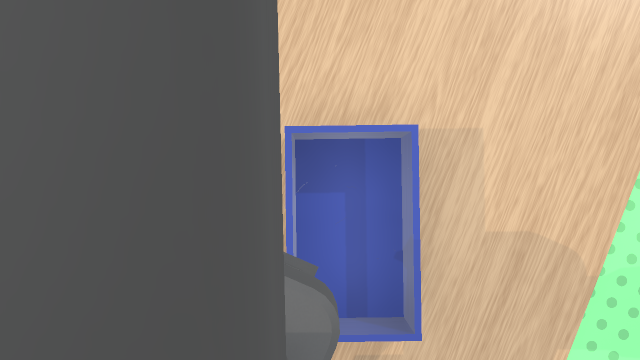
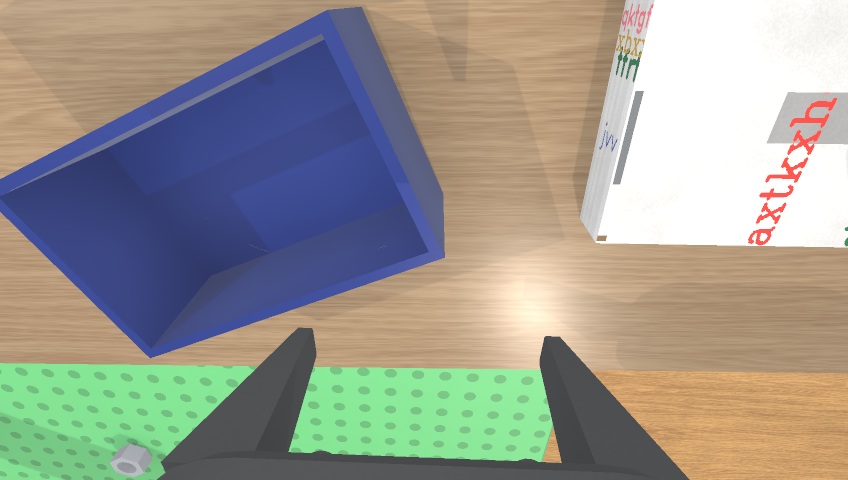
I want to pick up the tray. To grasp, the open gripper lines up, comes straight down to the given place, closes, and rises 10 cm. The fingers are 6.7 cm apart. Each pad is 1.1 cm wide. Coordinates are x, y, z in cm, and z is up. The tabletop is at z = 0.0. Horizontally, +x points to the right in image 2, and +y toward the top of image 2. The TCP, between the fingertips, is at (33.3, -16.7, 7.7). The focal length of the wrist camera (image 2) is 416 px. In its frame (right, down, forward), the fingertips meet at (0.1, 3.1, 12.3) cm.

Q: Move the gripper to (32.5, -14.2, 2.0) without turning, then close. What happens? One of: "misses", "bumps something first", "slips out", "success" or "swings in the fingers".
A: success
